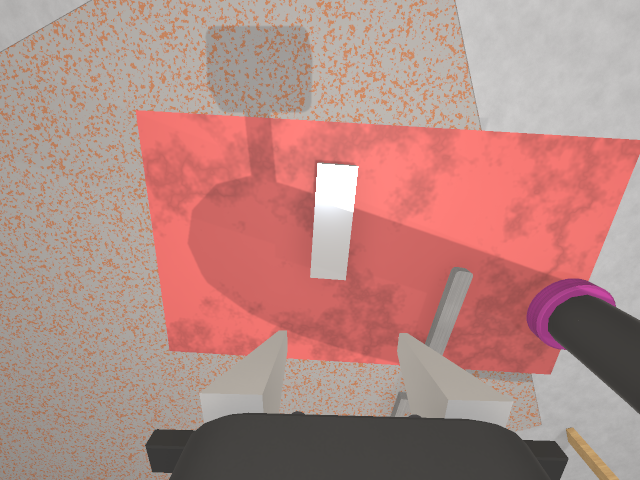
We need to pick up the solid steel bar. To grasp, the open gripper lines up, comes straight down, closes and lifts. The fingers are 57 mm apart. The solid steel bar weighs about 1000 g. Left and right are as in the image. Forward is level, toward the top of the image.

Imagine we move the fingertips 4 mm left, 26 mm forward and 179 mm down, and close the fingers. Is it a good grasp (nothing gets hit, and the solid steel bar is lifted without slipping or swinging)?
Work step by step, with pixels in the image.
Open fingertips: [304, 214] and [356, 214]
Their height above the table: 7 mm
Way in: clear.
The fingers overlap it by 18 mm from their tips.
Width at the pads: 40 mm
Once gripped, the pads press on it head-on.
Weight: about 1000 g
Center of mass: [332, 222], 8 mm horizontally from the middle of where it's gripped
The pads can hold that.
Answer: Yes.

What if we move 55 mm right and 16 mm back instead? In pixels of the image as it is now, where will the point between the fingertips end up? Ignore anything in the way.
[446, 368]

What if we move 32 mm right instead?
[404, 341]
